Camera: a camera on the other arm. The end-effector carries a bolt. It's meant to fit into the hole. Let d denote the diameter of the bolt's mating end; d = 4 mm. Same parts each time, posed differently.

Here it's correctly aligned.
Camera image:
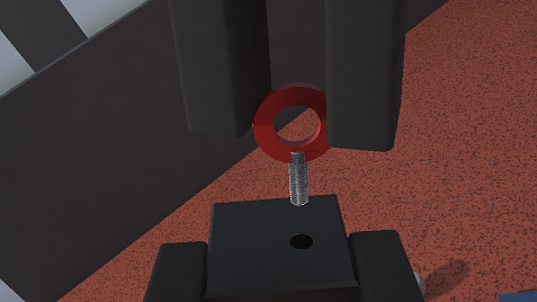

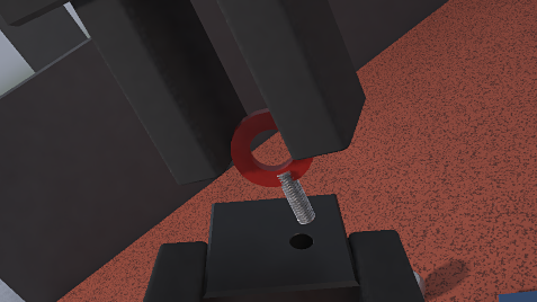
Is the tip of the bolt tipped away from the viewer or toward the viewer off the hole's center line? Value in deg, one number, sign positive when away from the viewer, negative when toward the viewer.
-5

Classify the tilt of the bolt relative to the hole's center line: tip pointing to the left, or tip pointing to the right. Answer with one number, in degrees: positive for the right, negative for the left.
21
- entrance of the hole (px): x=301, y=240
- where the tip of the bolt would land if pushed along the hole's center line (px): x=308, y=241

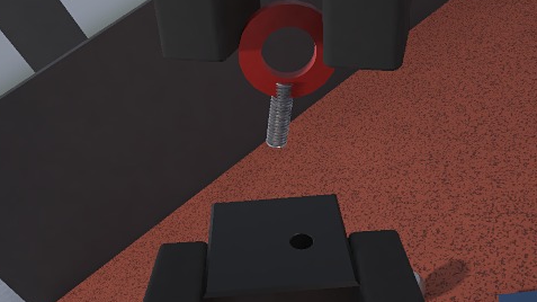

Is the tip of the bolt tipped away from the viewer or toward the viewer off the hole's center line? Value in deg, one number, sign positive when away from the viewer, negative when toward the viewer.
2

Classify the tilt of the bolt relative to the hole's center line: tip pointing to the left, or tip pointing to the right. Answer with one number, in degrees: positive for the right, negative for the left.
-10
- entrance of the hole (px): x=301, y=240
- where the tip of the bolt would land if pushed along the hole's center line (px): x=284, y=258

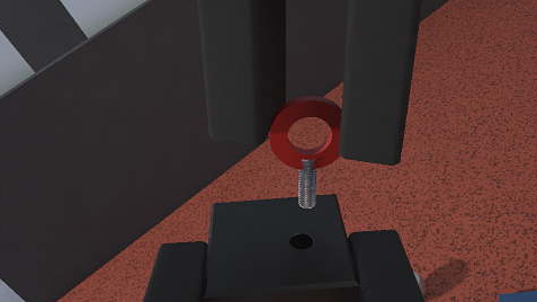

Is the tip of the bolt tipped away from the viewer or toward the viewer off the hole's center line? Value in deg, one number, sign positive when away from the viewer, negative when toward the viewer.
1

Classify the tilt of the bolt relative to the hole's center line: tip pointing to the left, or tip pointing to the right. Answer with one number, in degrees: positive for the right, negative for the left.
-3
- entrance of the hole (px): x=301, y=240
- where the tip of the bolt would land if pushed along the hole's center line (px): x=307, y=223

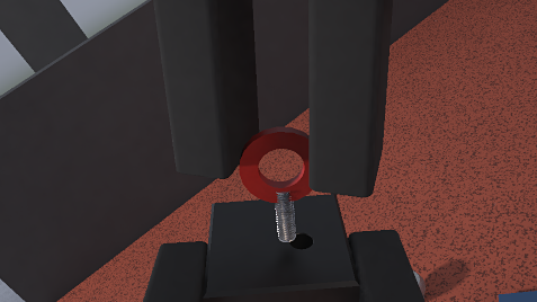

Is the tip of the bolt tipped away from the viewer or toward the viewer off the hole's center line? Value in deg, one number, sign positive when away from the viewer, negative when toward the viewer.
0

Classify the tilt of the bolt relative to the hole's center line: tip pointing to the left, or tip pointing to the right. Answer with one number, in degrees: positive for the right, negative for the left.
1
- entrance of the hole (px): x=301, y=240
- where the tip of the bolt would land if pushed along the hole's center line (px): x=287, y=245

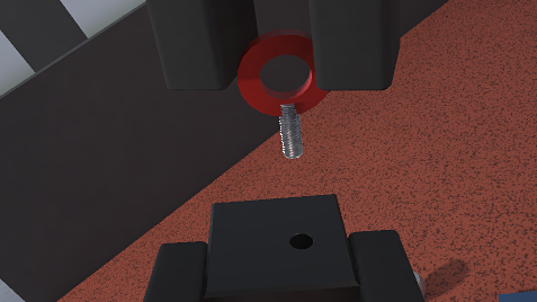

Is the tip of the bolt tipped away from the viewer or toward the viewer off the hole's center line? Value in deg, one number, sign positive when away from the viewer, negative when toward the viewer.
10

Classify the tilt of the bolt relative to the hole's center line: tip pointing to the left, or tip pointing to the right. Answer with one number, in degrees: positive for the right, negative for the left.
2
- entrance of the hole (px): x=301, y=240
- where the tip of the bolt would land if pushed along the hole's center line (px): x=297, y=244

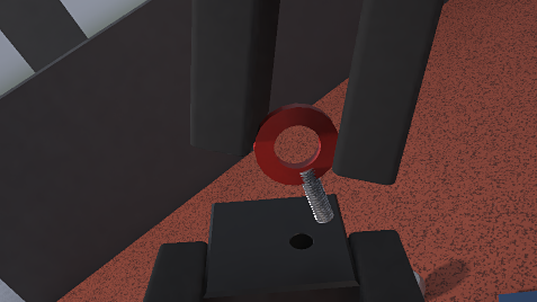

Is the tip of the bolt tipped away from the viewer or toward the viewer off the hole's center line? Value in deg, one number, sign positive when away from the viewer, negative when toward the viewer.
-3

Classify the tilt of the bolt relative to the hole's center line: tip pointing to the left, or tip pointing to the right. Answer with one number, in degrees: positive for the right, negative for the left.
17
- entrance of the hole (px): x=301, y=240
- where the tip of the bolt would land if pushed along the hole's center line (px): x=325, y=245

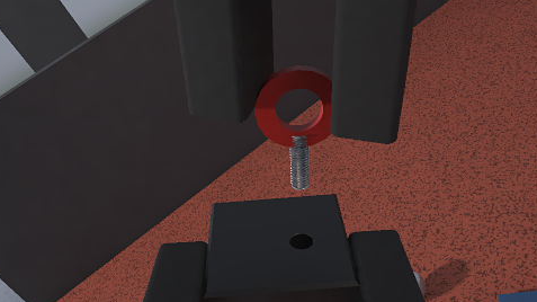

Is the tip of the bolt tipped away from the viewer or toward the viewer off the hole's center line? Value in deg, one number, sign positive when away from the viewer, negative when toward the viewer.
2

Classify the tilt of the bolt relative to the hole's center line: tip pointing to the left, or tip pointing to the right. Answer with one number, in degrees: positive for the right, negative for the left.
-1
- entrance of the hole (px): x=301, y=240
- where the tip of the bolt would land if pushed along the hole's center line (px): x=302, y=237
